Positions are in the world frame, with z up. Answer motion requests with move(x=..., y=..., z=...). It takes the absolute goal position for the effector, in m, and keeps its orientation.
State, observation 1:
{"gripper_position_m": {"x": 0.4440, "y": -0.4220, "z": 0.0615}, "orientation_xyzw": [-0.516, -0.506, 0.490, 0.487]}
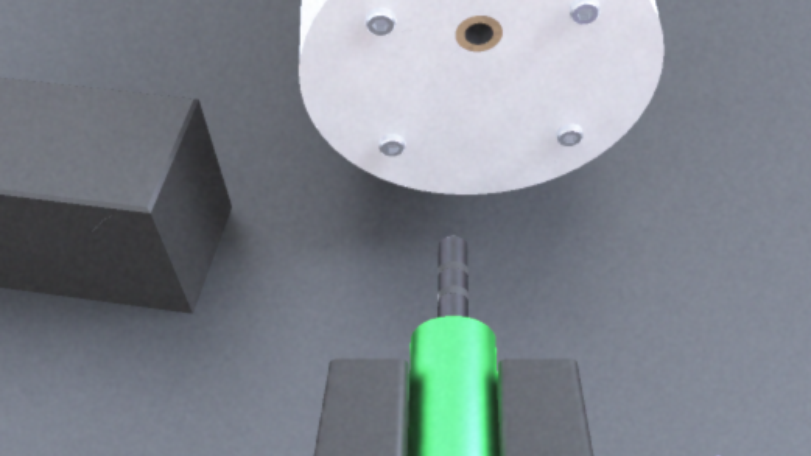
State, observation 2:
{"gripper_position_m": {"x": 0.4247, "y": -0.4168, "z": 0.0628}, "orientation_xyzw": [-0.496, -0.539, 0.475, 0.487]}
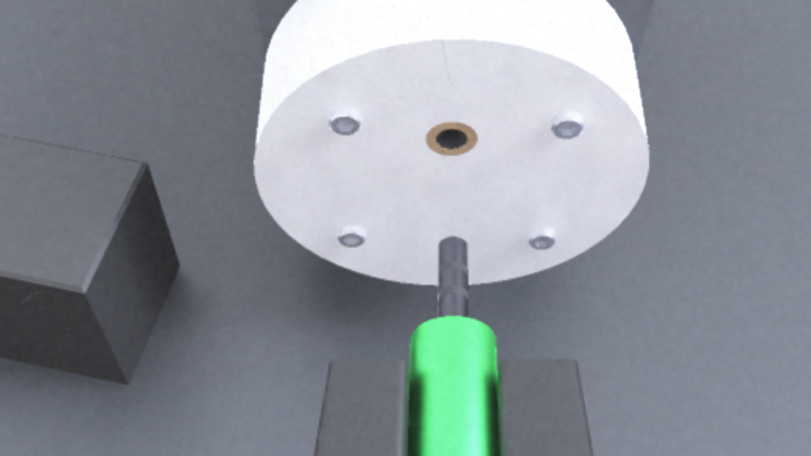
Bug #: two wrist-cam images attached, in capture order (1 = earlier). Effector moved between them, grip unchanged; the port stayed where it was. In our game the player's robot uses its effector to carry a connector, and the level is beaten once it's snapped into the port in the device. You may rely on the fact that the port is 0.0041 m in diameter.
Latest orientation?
[-0.496, -0.539, 0.475, 0.487]

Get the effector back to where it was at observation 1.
move(x=0.4440, y=-0.4220, z=0.0615)

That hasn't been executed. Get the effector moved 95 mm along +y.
move(x=0.4247, y=-0.3218, z=0.0628)
